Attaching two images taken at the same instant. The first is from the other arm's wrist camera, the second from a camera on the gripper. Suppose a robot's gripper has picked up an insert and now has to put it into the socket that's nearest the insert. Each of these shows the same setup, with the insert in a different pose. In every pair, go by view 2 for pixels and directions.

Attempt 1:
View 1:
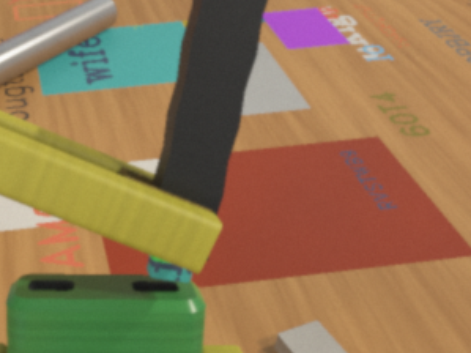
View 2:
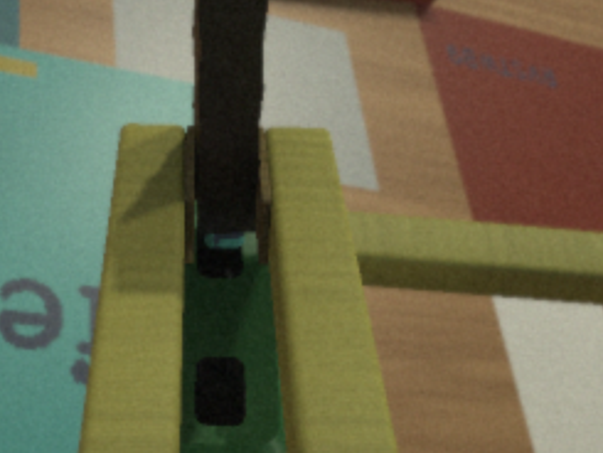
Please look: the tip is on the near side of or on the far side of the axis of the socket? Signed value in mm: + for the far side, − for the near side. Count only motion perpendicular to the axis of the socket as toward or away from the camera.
2.3

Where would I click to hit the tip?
[223, 225]

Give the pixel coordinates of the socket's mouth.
[219, 249]

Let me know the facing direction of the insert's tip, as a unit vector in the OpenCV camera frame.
[0.01, 0.81, 0.59]

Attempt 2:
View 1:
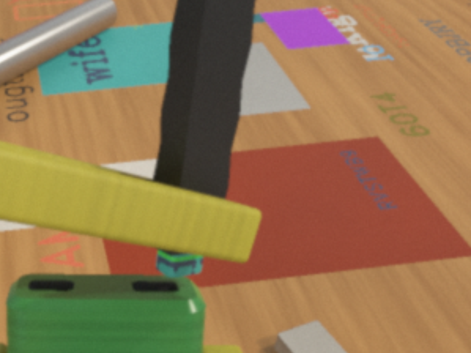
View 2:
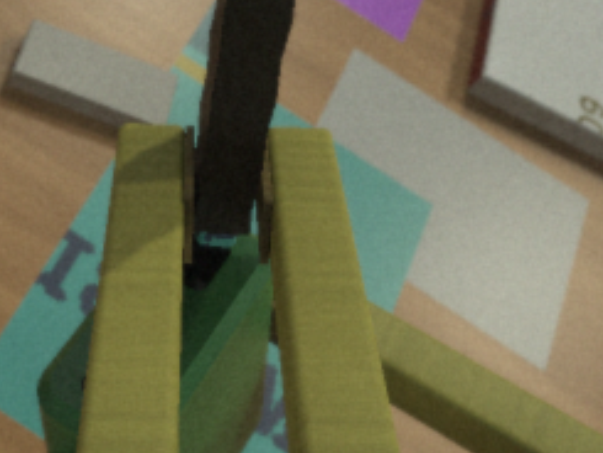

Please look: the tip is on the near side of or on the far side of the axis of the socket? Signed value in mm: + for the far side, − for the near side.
3.7

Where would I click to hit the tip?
[215, 224]

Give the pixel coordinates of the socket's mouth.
[199, 260]

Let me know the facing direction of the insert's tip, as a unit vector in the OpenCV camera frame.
[-0.08, 0.78, 0.62]
